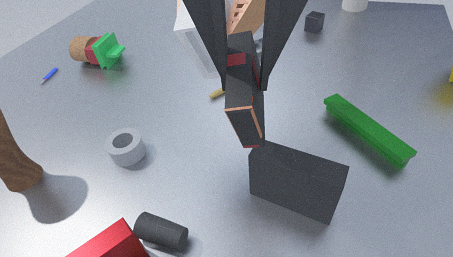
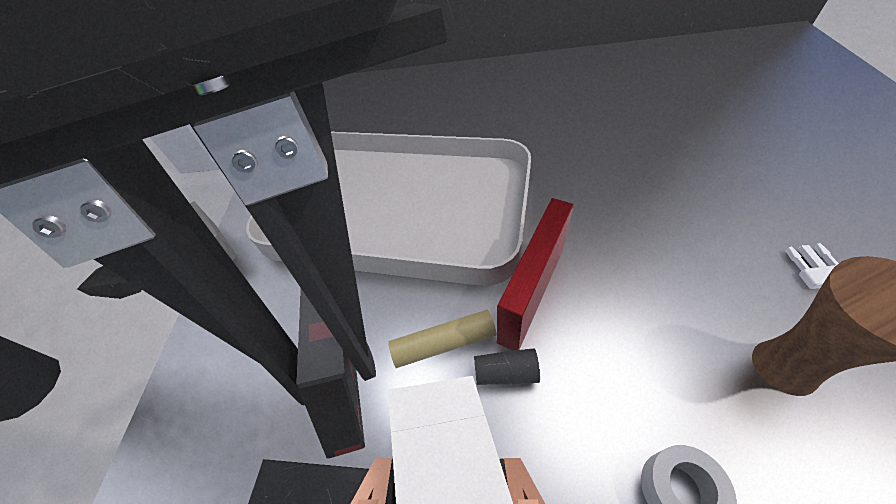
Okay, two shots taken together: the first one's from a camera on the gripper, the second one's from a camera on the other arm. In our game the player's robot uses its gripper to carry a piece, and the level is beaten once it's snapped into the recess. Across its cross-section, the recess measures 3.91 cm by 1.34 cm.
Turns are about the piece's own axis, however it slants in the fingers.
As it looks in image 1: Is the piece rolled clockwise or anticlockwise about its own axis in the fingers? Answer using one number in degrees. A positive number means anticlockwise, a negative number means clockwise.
12.4
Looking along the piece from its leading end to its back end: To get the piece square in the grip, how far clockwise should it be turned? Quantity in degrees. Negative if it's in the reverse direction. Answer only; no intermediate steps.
-12.4
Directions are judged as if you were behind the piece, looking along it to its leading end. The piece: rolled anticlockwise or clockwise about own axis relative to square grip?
anticlockwise
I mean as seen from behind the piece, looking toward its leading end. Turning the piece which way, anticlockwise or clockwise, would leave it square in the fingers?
clockwise
